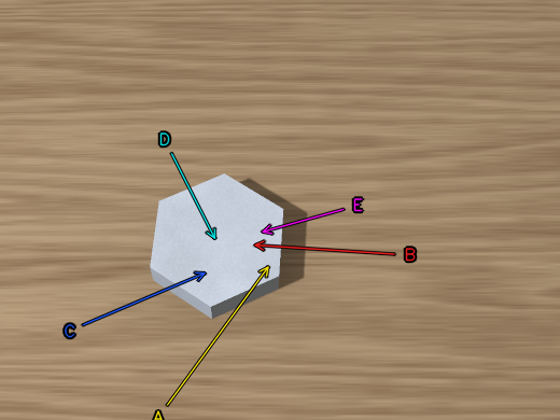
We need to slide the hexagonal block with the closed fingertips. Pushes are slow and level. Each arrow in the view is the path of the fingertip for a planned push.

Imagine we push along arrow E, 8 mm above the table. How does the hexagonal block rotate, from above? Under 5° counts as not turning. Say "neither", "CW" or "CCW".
neither
